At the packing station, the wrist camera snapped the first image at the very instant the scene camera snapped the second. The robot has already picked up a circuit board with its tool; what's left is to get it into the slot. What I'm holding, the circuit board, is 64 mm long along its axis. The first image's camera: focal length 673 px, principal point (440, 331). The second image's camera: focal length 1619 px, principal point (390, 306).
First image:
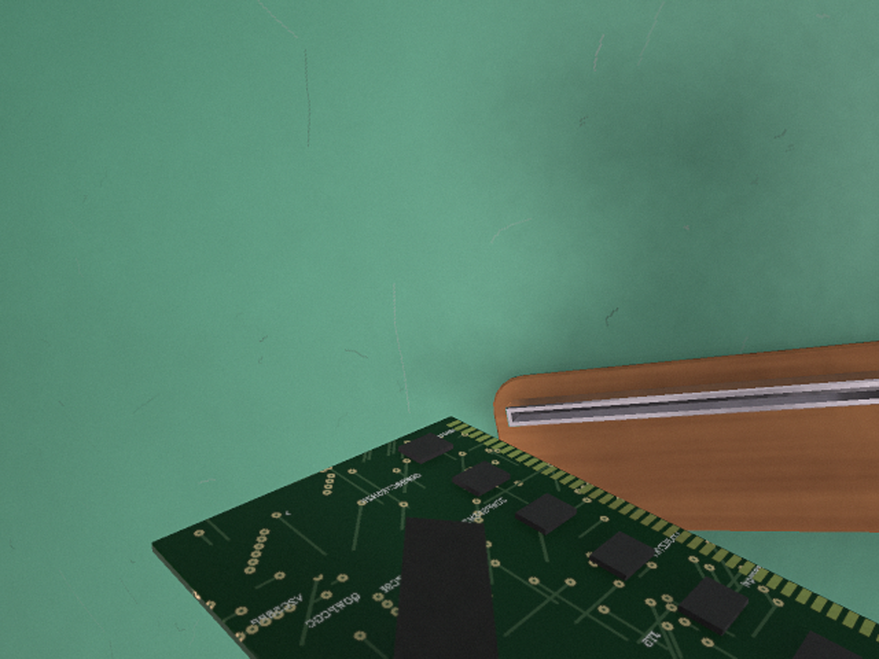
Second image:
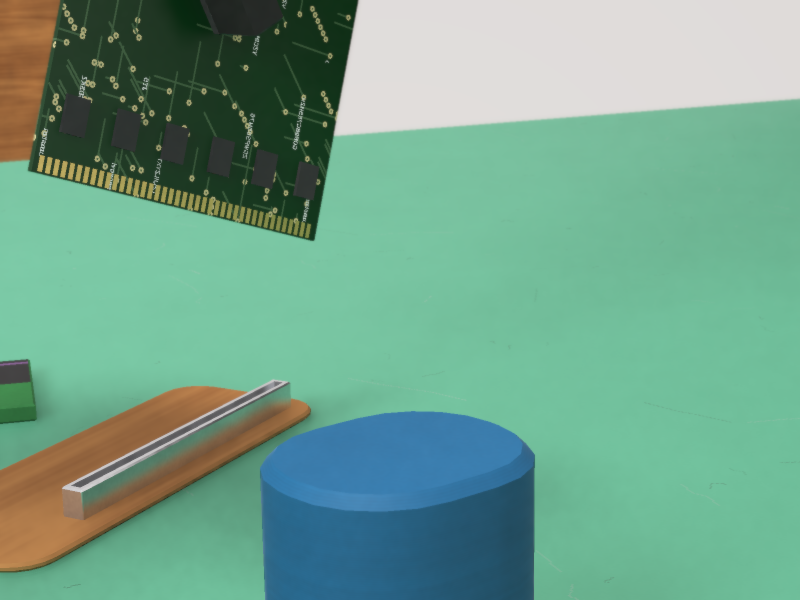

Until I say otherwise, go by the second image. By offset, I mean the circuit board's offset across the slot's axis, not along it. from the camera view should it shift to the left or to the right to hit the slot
to the left
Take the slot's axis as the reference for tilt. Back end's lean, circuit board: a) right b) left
a
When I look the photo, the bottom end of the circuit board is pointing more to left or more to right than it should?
left
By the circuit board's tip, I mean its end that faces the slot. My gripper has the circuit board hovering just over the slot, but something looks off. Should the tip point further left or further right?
Further right.
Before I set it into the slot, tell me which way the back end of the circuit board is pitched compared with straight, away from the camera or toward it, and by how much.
Away from the camera by 15.1°
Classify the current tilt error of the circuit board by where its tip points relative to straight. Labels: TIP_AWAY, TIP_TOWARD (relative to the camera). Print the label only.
TIP_TOWARD
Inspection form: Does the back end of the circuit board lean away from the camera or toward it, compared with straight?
The back end leans 15.1° away from the camera.
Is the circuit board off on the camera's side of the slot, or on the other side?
the other side
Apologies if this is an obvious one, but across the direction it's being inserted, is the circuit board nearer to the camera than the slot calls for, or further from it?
further
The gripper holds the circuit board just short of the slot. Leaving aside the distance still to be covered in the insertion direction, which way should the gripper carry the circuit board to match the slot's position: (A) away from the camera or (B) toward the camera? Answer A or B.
B
